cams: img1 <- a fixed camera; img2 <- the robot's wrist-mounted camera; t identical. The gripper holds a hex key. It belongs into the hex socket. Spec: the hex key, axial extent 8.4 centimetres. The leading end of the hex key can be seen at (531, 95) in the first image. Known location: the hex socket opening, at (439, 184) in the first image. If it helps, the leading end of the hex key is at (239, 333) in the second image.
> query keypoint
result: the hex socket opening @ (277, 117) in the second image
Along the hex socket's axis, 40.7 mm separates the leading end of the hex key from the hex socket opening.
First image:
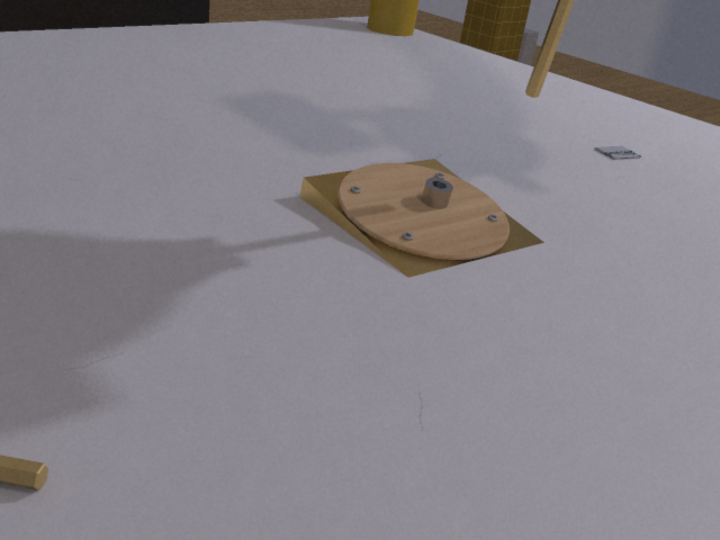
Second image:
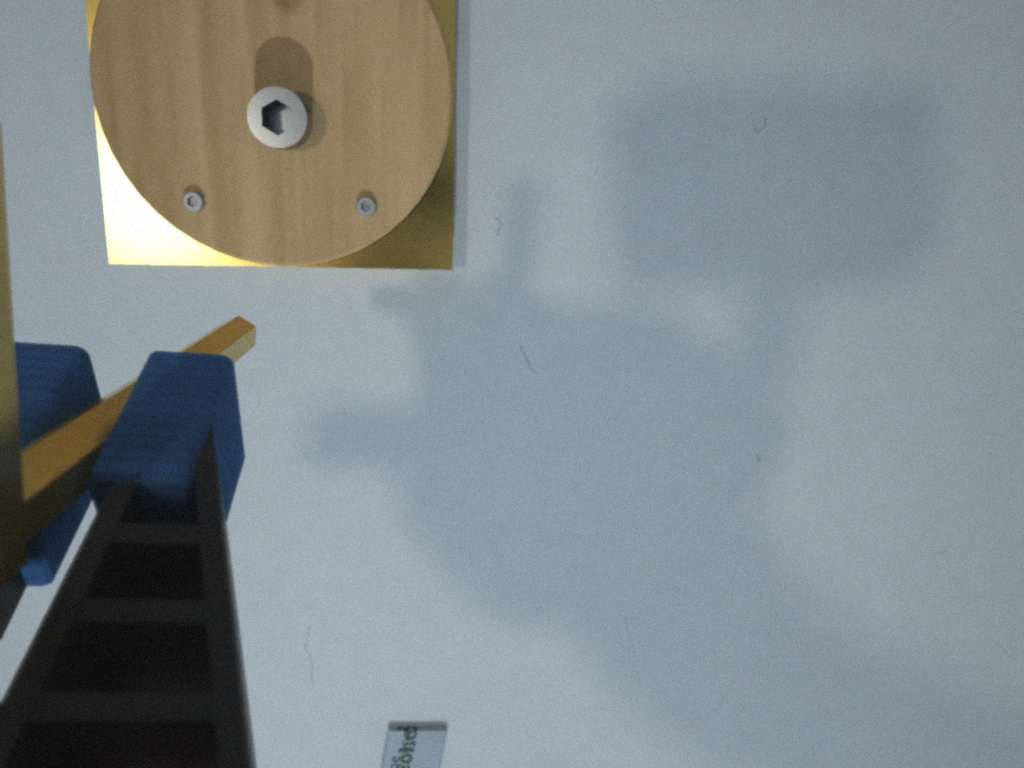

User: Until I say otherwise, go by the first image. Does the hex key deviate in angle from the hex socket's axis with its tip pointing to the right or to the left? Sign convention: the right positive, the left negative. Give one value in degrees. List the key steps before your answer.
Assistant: Tip at (531, 95)
30 mm back along its center line: (555, 28)
If it were straight, that would be at (555, 28)
The difference has a component of 0.8 px to the right
At about 2.4 px/mm, that's 0.8 / 2.4 = 0.3 mm
Its rear end leans asin(0.3 / 30) = 1° that way, so its tip points to the left
So: -1
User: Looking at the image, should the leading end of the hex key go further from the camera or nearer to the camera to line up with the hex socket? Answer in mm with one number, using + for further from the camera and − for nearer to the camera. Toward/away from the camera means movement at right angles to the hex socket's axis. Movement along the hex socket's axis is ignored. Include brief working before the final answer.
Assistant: Tip at (531, 95), hex socket at (439, 184)
Gap along the axis ≈ 40.7 mm
Pushed straight in, it lands at (503, 175)
Its miss has a component of 27.8 px further from the camera
Scale that way ≈ 0.94 px/mm
Offset = 27.8 / 0.94 = 29.6 mm
So: -29.6
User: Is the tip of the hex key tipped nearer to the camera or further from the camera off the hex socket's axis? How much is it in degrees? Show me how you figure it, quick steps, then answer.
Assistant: If it were straight, the hex key would be seen about 72° from end-on
It's seen about 72° from end-on
Its rear end leans 72 - 72 = 0°
So: 0°
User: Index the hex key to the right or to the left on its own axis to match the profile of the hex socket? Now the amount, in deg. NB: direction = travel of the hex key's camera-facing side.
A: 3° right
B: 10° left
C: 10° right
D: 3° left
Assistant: A
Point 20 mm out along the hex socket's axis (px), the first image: (451, 144)
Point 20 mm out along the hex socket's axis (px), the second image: (258, 106)
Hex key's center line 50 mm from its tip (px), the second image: (131, 412)
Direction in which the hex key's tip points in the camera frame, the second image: [-0.11, -0.24, 0.97]
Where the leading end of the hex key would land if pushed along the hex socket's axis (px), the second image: (279, 302)
